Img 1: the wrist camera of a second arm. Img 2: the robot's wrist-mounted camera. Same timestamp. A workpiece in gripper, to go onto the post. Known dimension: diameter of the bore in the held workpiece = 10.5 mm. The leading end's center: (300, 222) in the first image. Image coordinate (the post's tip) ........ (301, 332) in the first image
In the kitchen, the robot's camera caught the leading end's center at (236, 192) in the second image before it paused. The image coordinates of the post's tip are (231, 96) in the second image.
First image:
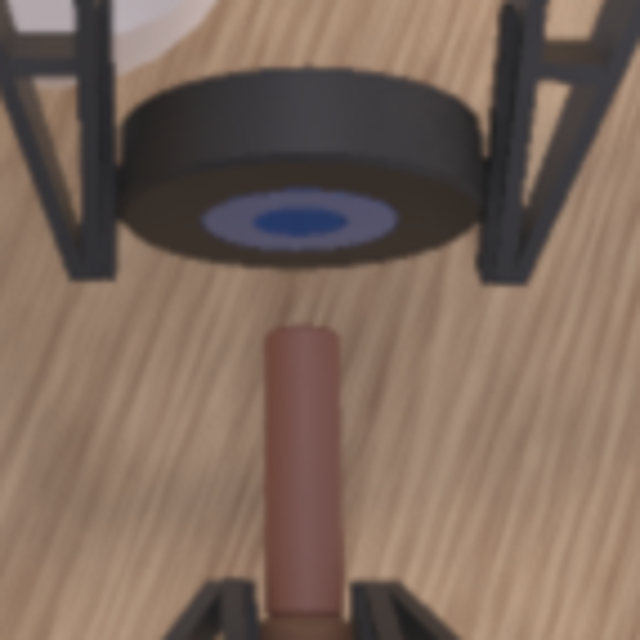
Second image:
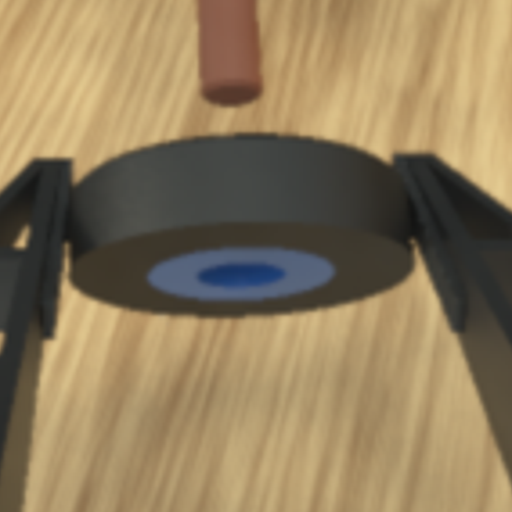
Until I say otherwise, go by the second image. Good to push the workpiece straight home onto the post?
Yes. It's lined up and straight, so guide it straight on.
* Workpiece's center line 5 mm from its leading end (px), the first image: (299, 179)
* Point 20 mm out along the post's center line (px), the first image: (300, 156)
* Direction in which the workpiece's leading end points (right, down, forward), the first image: [0.00, 0.95, -0.32]
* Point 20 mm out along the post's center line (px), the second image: (239, 255)
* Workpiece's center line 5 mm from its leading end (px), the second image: (238, 234)
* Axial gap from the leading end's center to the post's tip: 12.4 mm
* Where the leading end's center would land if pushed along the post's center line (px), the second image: (232, 97)
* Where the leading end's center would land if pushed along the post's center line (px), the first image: (301, 333)
